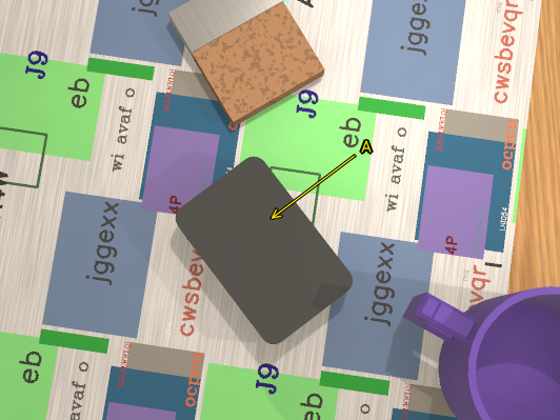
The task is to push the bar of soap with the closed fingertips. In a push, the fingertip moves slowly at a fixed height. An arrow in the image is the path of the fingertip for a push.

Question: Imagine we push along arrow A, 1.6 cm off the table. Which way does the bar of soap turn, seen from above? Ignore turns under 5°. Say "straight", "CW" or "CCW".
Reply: CCW
